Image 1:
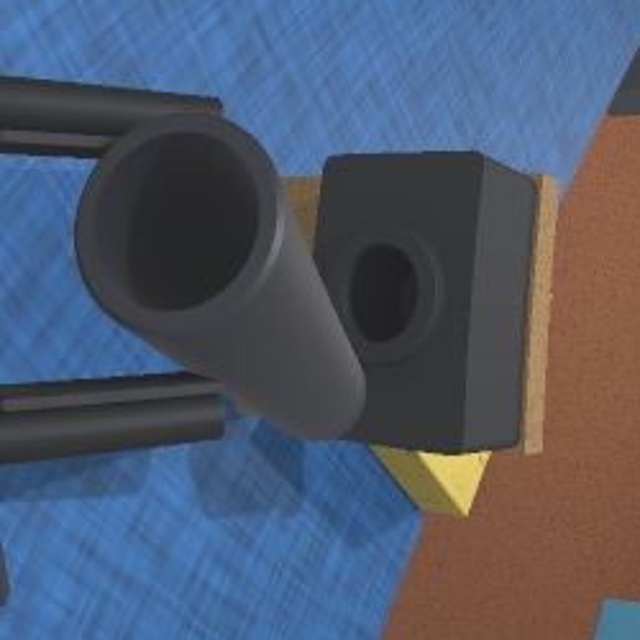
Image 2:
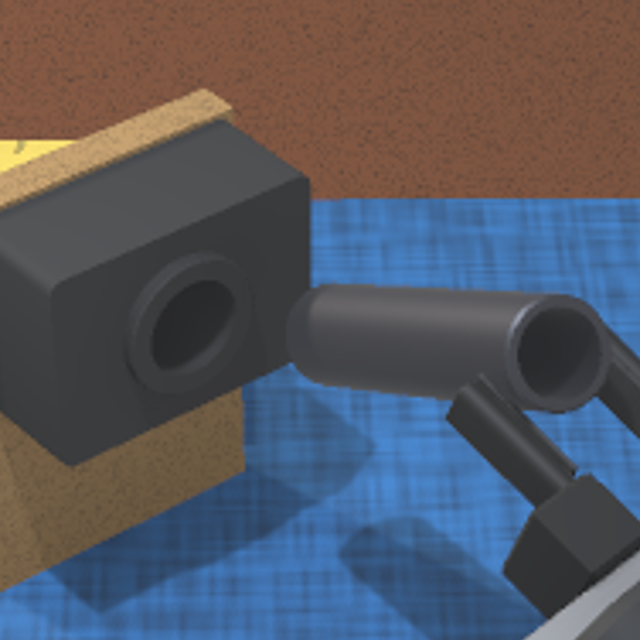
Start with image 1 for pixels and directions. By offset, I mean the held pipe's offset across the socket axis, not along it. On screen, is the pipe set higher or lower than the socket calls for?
lower

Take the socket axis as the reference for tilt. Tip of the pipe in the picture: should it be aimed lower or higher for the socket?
higher

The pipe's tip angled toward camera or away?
away

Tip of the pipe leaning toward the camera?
No
